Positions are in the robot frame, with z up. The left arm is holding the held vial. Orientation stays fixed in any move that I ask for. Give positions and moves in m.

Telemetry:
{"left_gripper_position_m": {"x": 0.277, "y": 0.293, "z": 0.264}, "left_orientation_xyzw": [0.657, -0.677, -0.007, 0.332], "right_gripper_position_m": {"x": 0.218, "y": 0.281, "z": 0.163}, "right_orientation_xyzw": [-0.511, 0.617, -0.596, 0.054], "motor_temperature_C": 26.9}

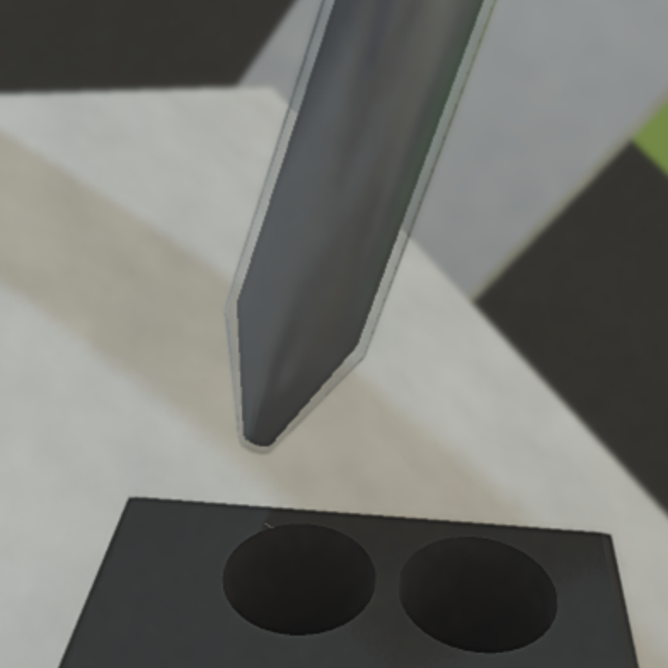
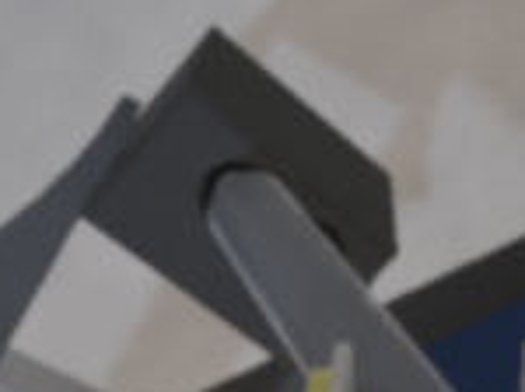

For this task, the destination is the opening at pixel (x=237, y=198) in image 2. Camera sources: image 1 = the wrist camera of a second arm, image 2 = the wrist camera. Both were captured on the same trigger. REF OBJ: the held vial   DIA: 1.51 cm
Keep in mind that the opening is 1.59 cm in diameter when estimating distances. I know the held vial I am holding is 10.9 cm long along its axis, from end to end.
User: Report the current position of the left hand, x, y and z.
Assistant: {"x": 0.277, "y": 0.293, "z": 0.264}
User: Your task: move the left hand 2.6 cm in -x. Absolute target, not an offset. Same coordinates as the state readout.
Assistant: {"x": 0.251, "y": 0.293, "z": 0.264}
